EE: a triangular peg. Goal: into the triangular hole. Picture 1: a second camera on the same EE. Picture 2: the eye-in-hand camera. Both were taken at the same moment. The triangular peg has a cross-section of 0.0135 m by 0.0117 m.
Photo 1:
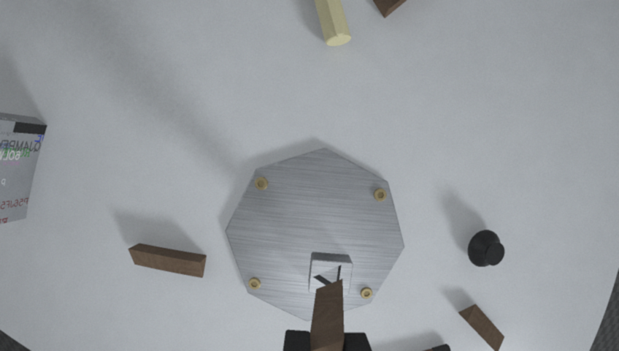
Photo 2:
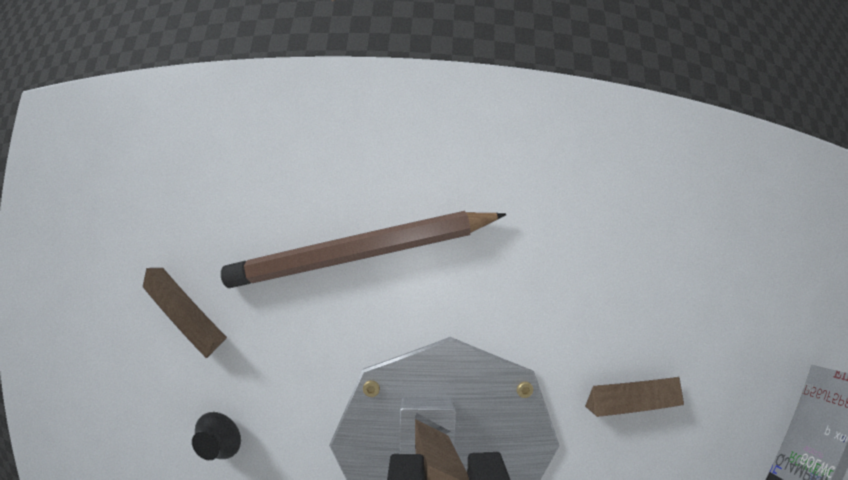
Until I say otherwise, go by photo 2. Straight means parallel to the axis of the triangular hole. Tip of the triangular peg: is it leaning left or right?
Left.
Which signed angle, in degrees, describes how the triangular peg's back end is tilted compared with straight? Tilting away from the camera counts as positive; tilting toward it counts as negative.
-6°
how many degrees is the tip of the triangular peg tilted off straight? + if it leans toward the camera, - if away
-6°
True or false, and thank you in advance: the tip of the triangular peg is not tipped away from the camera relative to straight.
False
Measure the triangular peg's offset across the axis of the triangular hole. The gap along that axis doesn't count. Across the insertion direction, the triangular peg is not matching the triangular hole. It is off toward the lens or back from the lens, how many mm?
Toward the lens, 2.1 mm.
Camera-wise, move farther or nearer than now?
Farther
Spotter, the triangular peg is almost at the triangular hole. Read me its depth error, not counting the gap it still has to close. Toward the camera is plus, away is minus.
+2.1 mm
